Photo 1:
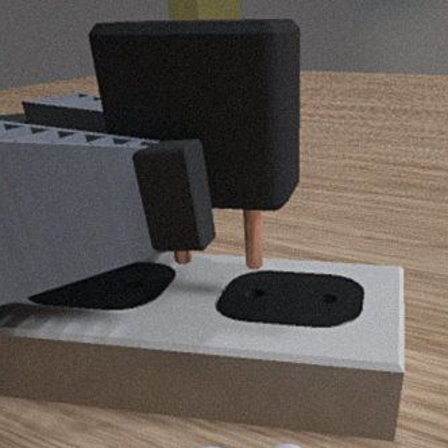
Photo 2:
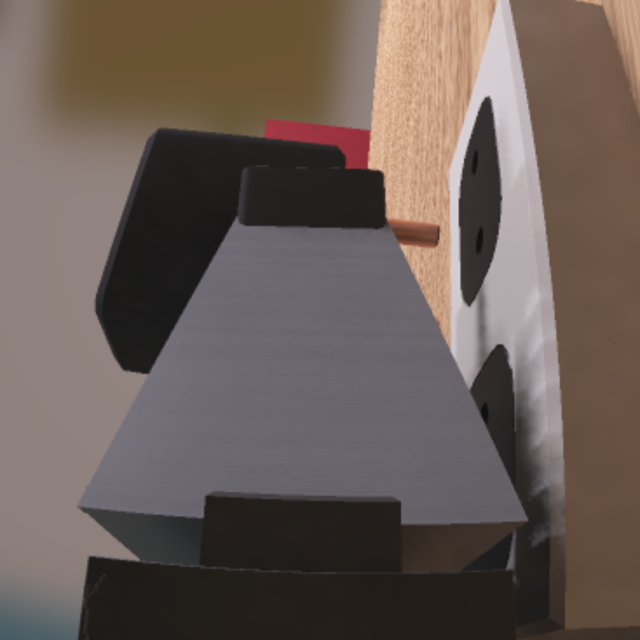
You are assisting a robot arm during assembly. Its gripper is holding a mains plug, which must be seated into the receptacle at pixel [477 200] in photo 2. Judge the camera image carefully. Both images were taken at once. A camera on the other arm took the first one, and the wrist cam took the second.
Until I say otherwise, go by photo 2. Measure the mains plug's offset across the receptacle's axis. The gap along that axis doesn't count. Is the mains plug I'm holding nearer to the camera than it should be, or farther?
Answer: It's nearer than it should be.

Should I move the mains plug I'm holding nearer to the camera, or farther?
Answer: I should move it farther.

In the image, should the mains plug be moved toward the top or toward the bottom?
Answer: Top

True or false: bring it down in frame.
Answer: False

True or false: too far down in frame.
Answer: True
